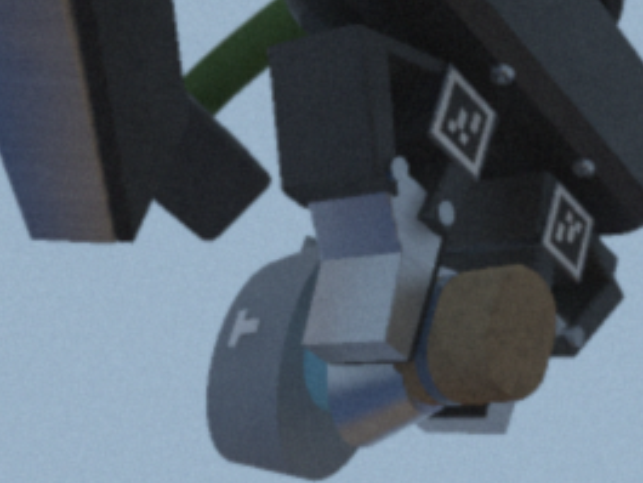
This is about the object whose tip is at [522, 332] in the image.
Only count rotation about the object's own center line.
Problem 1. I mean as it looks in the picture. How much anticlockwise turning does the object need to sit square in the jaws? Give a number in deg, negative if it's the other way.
-2.7
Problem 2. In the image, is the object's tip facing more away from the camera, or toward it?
toward
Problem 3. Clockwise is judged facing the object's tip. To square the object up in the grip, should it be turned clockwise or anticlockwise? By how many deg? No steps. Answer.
2.7° clockwise
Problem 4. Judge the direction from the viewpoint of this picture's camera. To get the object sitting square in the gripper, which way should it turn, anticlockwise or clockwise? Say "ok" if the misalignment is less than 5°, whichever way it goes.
ok
